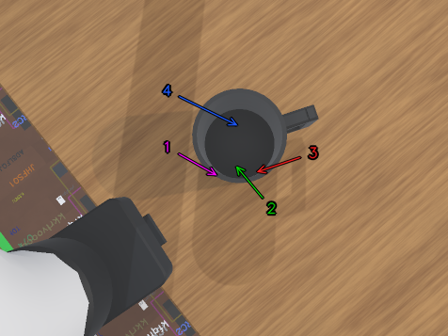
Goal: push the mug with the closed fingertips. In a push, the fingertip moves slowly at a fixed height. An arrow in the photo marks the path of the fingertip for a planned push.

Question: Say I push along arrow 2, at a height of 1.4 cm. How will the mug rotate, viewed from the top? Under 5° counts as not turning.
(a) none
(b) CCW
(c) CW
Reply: c
